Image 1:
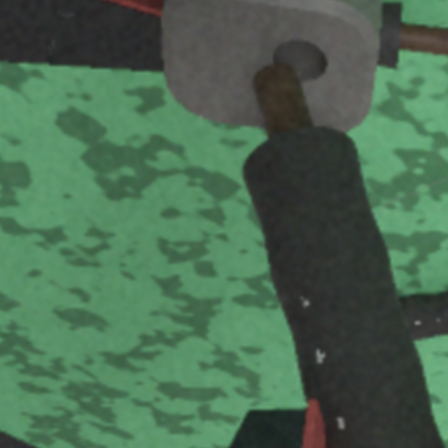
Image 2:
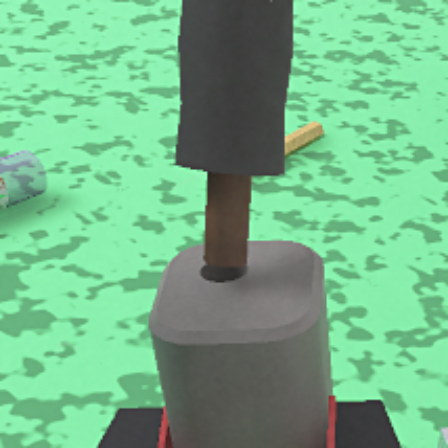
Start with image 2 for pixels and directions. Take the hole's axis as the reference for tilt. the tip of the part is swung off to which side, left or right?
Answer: left
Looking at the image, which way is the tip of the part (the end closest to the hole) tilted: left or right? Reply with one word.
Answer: left
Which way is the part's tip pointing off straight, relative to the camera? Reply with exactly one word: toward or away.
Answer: toward
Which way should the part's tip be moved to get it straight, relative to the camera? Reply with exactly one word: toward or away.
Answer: away
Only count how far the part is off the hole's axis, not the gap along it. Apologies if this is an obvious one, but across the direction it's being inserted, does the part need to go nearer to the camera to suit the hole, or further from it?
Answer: further
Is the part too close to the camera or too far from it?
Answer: Too close
